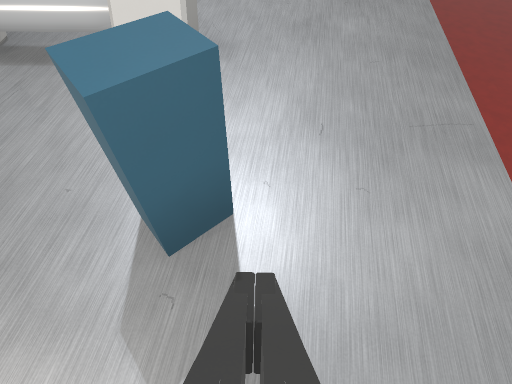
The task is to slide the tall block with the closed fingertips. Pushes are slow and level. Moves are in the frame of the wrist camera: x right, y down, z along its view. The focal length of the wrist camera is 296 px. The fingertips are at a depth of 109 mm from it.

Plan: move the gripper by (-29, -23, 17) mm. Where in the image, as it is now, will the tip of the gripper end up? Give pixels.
(186, 226)

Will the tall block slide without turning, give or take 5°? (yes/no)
no

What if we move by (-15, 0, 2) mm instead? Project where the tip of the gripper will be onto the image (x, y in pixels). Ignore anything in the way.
(213, 291)

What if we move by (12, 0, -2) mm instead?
(287, 295)
